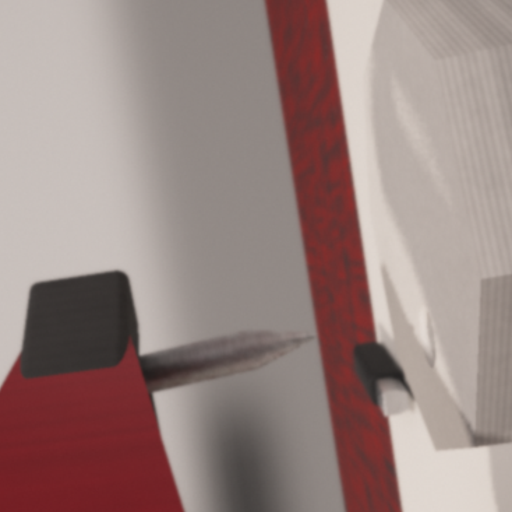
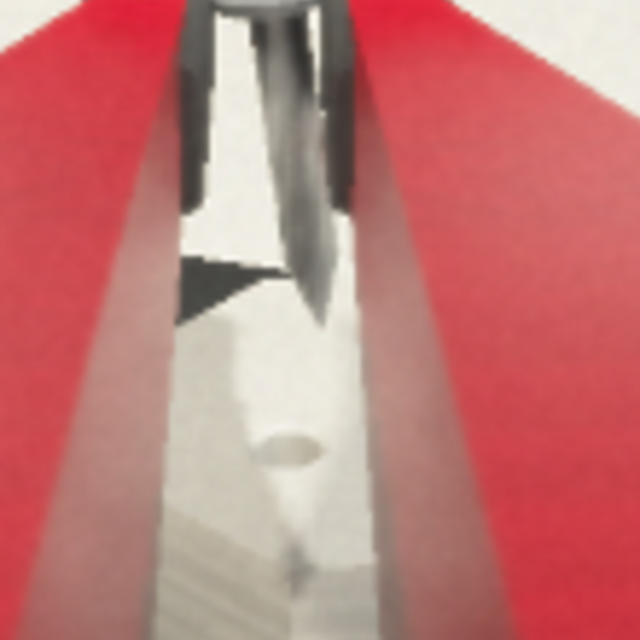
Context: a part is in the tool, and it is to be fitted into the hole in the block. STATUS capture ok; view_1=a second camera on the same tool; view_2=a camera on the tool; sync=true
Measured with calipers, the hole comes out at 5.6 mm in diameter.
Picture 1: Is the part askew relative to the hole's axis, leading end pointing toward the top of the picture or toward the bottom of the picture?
up
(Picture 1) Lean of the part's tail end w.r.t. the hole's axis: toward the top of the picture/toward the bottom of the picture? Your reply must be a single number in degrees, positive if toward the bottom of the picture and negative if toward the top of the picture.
4
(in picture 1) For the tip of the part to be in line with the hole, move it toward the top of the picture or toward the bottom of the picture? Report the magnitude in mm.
2.0 mm down
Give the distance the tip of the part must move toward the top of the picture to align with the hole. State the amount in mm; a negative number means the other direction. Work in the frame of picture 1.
-2.0
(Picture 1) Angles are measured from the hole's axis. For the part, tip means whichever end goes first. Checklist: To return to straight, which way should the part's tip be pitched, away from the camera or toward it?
The tip should be pitched 4° away from the camera.
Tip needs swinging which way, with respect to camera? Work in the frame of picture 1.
Away from the camera.
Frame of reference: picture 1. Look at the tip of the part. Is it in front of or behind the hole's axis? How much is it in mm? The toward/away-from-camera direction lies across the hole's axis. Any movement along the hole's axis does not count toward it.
2.4 mm in front
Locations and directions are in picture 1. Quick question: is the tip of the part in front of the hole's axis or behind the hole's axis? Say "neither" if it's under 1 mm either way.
in front
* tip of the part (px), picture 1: (314, 335)
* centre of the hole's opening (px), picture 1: (426, 335)
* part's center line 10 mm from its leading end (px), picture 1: (223, 356)
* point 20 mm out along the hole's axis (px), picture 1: (241, 365)
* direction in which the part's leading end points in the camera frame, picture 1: [0.95, -0.22, -0.23]
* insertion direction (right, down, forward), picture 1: [0.97, -0.16, -0.16]
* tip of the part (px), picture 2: (321, 326)
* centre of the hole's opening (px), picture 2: (287, 445)
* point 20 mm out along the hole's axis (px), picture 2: (278, 235)
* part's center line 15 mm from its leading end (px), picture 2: (297, 158)
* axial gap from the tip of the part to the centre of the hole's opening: 11.8 mm
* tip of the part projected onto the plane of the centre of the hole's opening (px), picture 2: (325, 447)
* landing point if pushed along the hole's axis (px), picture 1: (428, 316)
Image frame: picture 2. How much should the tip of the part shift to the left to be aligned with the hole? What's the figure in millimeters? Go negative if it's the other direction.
3.1
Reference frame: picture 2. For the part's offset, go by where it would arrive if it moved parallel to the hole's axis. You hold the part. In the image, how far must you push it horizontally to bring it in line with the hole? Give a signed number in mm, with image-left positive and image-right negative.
+3.1 mm
